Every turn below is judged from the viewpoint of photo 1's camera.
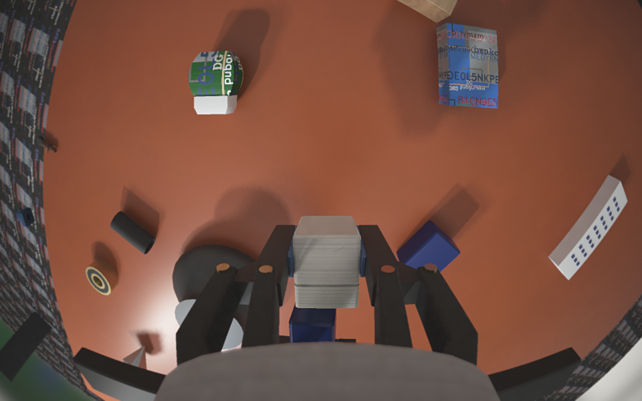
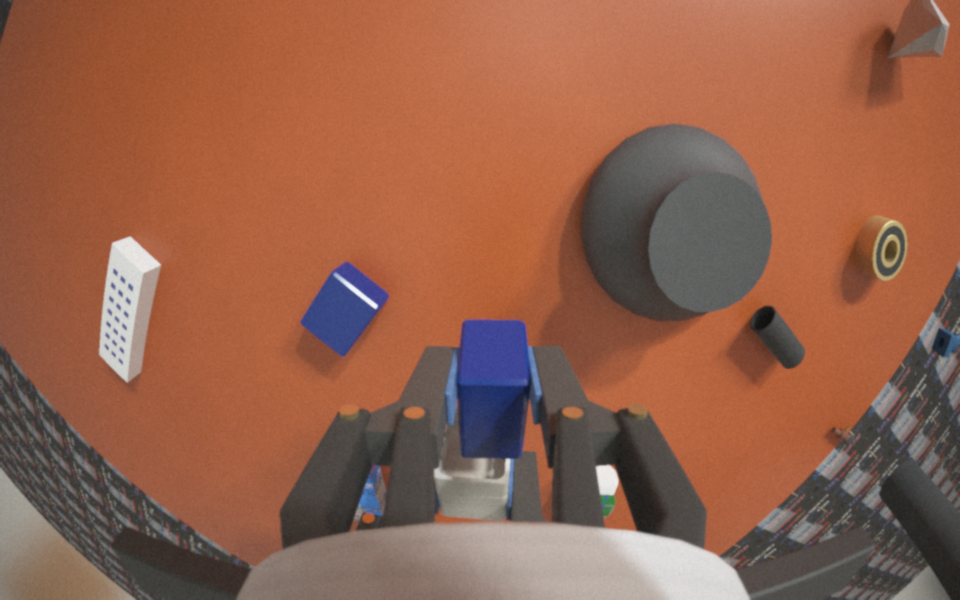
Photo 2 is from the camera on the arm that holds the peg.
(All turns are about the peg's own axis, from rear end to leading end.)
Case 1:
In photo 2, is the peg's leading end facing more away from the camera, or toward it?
away
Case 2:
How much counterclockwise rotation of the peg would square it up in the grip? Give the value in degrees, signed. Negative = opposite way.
0
